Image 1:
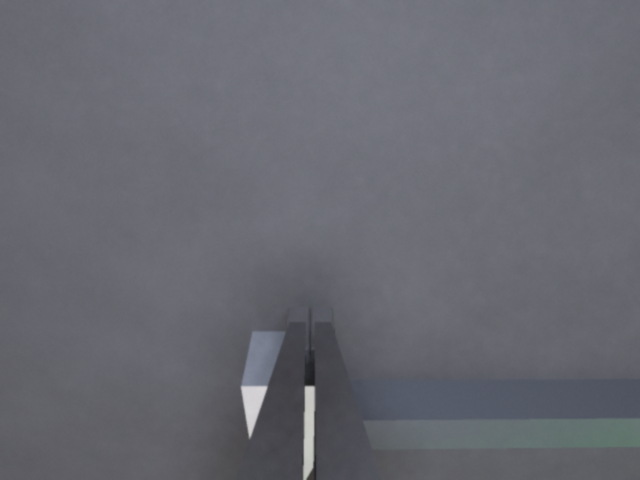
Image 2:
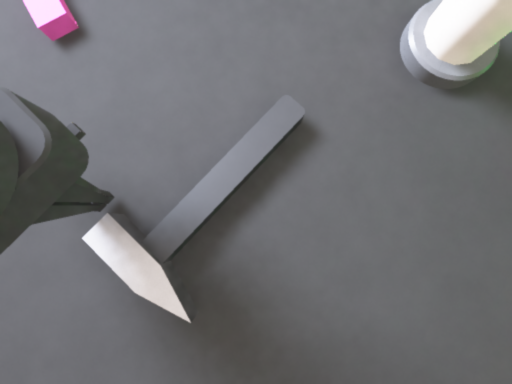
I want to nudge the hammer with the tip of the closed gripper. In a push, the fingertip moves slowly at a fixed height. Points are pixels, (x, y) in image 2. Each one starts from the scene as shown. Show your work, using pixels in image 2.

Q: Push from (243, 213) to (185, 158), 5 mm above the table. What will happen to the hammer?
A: Center of mass: (148, 252)
Looking along the push, its line passes 85 mm right of the center of mass.
Pushing on the right turns it counterclockwise.
Answer: It slides, and turns counterclockwise by about 35° (seen from above).

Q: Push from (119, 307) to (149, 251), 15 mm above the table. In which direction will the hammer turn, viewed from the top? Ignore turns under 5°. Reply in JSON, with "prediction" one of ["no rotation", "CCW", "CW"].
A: Center of mass: (148, 252)
The line of the push goes through the center of mass.
That leaves almost no lever to turn it.
Answer: {"prediction": "no rotation"}

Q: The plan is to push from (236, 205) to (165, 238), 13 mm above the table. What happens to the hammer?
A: Center of mass: (148, 252)
Looking along the push, its line passes 6 mm right of the center of mass.
Pushing on the right turns it counterclockwise.
Answer: It slides, and turns counterclockwise by about 20° (seen from above).

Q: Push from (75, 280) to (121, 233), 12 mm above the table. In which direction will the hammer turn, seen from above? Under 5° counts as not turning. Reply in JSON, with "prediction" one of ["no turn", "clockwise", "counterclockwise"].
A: Center of mass: (148, 252)
Looking along the push, its line passes 32 mm left of the center of mass.
Pushing on the left turns it clockwise.
Answer: {"prediction": "clockwise"}

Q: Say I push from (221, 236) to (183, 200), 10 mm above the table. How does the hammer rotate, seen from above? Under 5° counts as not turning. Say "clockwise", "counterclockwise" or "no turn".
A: Center of mass: (148, 252)
Looking along the push, its line passes 55 mm right of the center of mass.
Pushing on the right turns it counterclockwise.
Answer: counterclockwise

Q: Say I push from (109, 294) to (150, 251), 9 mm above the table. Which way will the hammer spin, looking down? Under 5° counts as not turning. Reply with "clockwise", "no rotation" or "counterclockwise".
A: Center of mass: (148, 252)
Looking along the push, its line passes 1 mm left of the center of mass.
That leaves almost no lever to turn it.
Answer: no rotation

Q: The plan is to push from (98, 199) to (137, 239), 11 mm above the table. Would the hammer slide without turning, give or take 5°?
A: Center of mass: (148, 252)
The line of the push goes through the center of mass.
That leaves almost no lever to turn it.
Answer: Yes

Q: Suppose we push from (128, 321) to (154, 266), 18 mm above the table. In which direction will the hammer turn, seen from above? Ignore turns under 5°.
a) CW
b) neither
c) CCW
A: Center of mass: (148, 252)
Looking along the push, its line passes 12 mm right of the center of mass.
Pushing on the right turns it counterclockwise.
Answer: c
